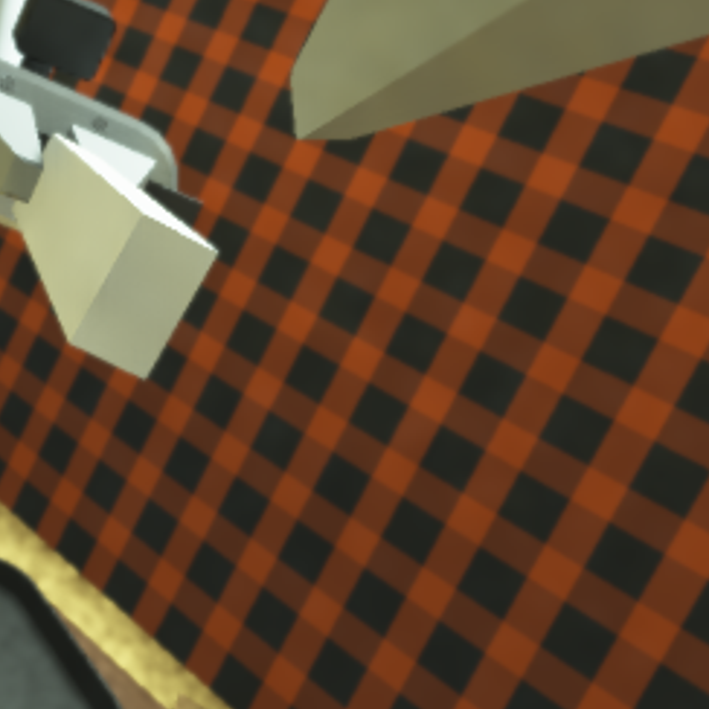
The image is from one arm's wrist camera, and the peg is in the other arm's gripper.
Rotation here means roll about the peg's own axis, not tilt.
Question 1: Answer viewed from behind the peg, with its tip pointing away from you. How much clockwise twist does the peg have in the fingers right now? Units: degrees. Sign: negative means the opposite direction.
-5.2

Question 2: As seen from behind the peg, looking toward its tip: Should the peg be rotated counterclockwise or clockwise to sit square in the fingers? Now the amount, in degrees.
Clockwise, 5.2 degrees
